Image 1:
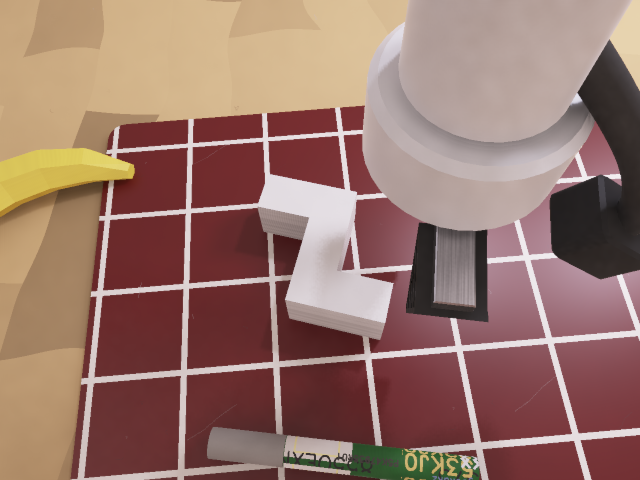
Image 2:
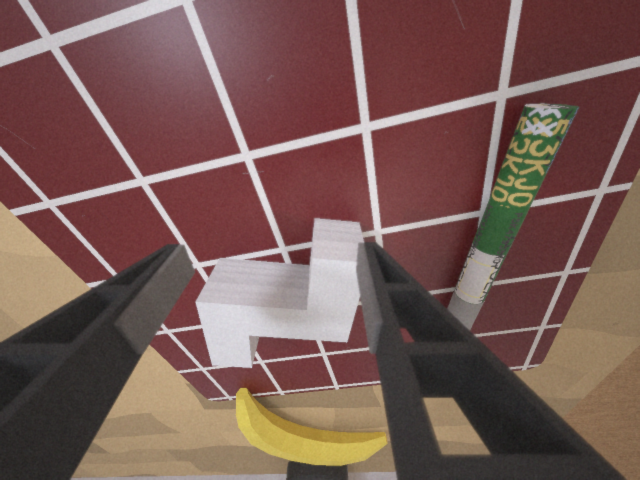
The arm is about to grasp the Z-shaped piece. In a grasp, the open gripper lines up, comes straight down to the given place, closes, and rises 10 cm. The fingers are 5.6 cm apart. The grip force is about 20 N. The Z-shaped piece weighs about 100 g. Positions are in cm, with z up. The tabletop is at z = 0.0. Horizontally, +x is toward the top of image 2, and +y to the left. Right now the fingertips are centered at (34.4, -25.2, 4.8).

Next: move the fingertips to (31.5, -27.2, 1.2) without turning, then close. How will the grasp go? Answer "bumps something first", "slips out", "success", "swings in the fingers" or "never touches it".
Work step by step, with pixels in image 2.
Open fingertips: (275, 259) and (382, 258)
Their height above the table: 1.2 cm
Way in: clear.
The fingers overlap it by 2.1 cm from their tips.
Width at the pads: 2.4 cm
Once gripped, the pads press on it about 5° from head-on.
Weight: about 100 g
Center of mass: (281, 298), 3.8 cm horizontally from the middle of where it's gripped
The pads can hold that.
Answer: success

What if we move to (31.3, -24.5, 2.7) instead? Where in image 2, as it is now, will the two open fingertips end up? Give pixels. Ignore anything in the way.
(213, 280) and (330, 279)

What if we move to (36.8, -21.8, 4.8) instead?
(46, 190) and (242, 187)
